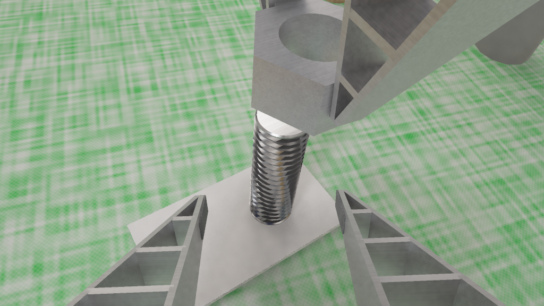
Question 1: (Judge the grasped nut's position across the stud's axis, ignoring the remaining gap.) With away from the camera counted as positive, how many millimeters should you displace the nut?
8.1 mm
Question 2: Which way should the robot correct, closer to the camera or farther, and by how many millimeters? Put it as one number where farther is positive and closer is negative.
+8.1 mm
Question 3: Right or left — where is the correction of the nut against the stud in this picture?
Left
